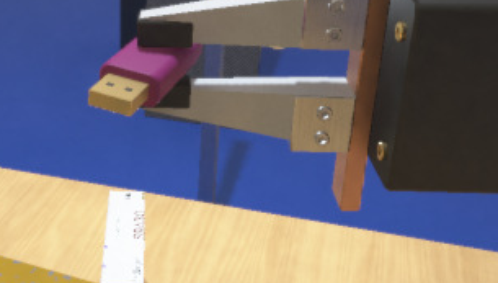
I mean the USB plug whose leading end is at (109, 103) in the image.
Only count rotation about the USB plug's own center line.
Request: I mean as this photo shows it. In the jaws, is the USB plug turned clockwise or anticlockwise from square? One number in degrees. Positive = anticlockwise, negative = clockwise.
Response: -6
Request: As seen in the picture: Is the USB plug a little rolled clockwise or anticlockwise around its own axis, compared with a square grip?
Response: Clockwise
